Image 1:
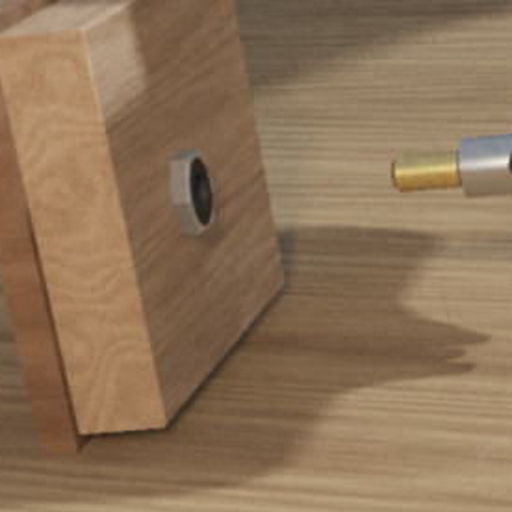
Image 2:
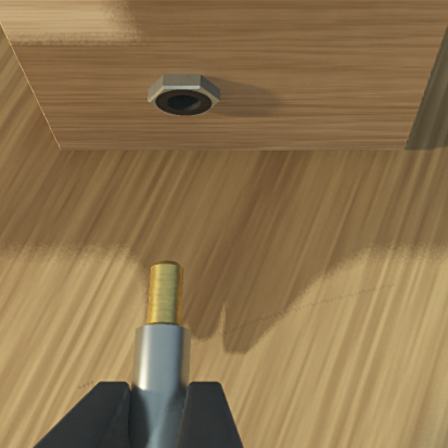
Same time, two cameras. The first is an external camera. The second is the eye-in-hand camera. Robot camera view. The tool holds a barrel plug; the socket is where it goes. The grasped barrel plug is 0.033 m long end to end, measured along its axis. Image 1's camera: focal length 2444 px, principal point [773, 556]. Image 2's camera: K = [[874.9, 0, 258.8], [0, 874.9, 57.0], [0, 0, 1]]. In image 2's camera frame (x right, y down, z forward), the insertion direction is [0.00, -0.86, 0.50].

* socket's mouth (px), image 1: [201, 191]
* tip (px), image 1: [394, 174]
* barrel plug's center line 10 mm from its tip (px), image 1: [459, 169]
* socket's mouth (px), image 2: [183, 102]
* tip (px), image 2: [167, 263]
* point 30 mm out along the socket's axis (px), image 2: [175, 261]
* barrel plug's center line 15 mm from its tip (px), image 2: [161, 356]
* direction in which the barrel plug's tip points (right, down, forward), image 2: [0.01, -0.86, 0.50]
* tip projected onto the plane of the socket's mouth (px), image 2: [176, 102]
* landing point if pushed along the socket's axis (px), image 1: [198, 192]
